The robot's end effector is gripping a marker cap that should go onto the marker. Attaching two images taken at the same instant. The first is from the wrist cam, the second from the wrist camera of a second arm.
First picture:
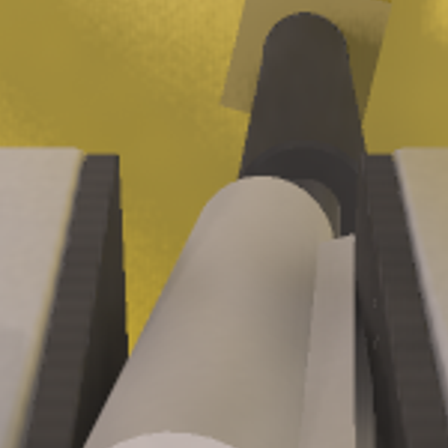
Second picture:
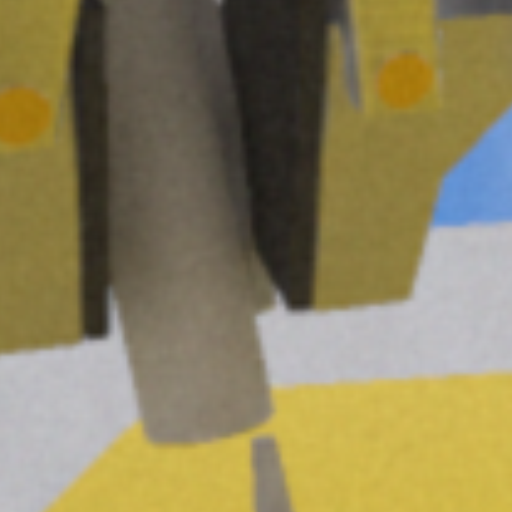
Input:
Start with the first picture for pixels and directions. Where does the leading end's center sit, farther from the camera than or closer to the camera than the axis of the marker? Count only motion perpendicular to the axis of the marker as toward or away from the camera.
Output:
Closer
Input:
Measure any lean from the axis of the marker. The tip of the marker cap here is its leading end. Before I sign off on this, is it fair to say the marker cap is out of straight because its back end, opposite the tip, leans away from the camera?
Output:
No
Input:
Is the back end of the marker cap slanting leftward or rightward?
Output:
It slants leftward.
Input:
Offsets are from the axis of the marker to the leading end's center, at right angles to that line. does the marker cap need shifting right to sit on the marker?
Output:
yes
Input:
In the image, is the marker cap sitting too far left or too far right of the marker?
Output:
Left
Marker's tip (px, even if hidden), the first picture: (304, 307)
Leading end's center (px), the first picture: (263, 248)
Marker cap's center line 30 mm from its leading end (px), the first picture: (214, 437)
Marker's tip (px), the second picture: (263, 438)
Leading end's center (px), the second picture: (210, 427)
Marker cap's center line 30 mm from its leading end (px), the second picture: (135, 72)
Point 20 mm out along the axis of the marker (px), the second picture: (228, 201)
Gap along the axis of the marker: 1 mm
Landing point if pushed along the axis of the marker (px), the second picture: (211, 433)
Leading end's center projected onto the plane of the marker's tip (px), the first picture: (263, 245)
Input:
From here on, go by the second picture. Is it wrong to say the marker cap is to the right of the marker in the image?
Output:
Yes
